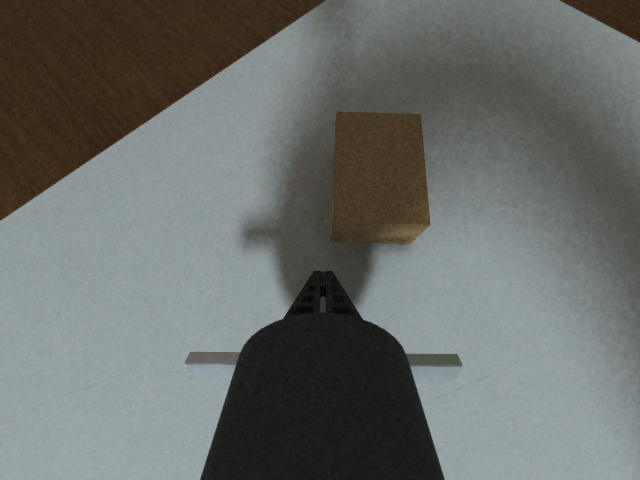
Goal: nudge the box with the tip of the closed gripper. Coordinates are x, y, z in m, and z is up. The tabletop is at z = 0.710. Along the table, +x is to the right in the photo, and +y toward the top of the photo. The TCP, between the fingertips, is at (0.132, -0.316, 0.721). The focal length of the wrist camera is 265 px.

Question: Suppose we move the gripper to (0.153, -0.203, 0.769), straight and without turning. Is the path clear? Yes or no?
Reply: No

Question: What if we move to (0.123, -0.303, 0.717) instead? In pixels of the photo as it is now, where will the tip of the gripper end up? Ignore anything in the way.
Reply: (308, 257)
